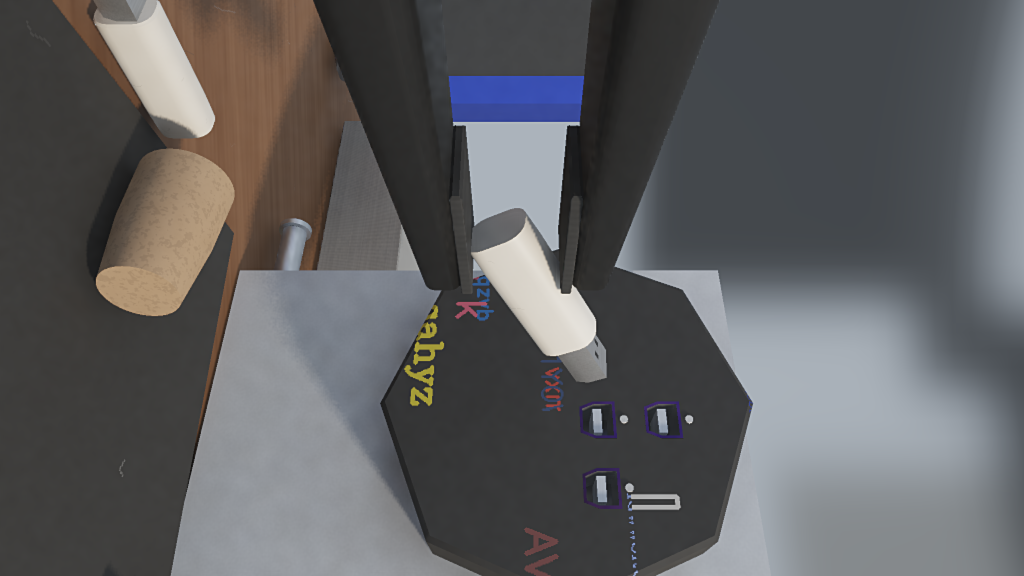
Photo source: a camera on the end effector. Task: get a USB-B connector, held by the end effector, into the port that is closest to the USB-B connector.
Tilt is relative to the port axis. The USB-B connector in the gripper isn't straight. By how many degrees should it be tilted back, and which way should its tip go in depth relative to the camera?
8°, tip away from the camera
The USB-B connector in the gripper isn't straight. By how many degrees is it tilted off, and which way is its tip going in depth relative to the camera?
8°, tip toward the camera
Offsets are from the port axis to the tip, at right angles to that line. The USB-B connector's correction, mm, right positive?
4.4 mm
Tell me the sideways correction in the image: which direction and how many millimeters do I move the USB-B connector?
Right, 4.4 mm
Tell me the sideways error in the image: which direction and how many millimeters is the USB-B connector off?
Left, 4.4 mm
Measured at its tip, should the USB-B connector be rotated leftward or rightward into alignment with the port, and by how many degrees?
Leftward, 31°
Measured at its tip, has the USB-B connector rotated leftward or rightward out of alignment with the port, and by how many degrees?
Rightward, 31°
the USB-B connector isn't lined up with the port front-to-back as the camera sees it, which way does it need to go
forward, toward the camera
